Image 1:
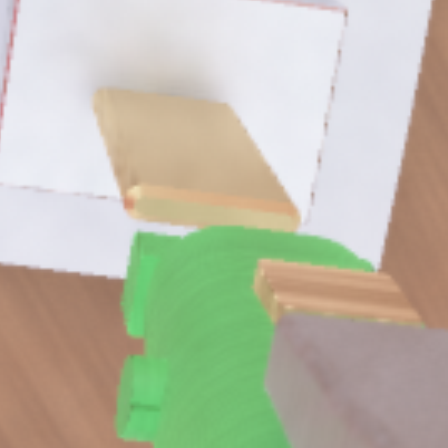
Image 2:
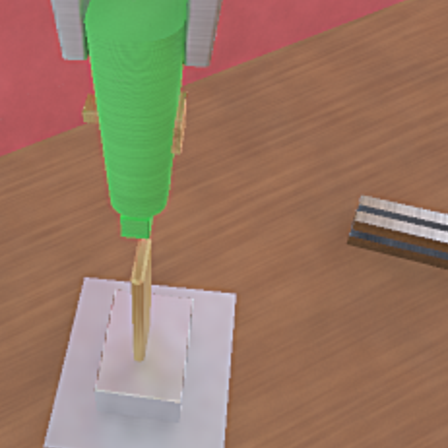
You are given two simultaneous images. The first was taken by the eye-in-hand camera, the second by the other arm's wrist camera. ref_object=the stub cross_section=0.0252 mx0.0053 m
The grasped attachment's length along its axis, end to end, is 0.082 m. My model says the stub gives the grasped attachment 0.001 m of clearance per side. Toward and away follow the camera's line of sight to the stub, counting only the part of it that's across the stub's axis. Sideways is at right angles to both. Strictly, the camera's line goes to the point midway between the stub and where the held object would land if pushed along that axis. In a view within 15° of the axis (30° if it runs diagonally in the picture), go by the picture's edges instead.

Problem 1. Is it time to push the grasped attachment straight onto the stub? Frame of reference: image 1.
Yes. It's lined up and straight, so slide it straight on.
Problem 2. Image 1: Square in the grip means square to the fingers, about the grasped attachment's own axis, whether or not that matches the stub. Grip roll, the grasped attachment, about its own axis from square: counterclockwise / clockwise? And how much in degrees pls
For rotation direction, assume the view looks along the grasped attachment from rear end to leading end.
0°
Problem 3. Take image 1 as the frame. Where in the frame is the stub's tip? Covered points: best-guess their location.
(214,214)
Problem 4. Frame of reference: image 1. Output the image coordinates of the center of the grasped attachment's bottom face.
(246,283)
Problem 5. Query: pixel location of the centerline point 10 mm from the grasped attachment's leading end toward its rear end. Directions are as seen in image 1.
(260,312)
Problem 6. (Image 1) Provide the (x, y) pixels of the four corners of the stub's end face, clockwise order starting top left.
(137,195), (294,215), (290,233), (133,213)
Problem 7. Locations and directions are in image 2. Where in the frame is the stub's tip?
(141,257)
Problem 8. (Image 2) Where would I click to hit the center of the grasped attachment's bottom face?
(141,207)
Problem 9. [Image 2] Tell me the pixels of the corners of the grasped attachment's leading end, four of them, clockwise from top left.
(133,177), (159,180), (149,239), (120,237)
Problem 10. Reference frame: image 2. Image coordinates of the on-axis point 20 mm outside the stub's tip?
(140,224)
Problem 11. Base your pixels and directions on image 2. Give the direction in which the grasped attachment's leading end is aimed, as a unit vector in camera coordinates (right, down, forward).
[0.06, 0.60, 0.80]
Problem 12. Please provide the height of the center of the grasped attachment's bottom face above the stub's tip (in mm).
29
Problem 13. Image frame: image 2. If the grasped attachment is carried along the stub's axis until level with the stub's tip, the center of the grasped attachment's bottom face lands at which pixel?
(141,257)
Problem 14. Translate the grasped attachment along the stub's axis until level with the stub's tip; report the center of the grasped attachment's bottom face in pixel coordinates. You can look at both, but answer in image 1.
(213,213)
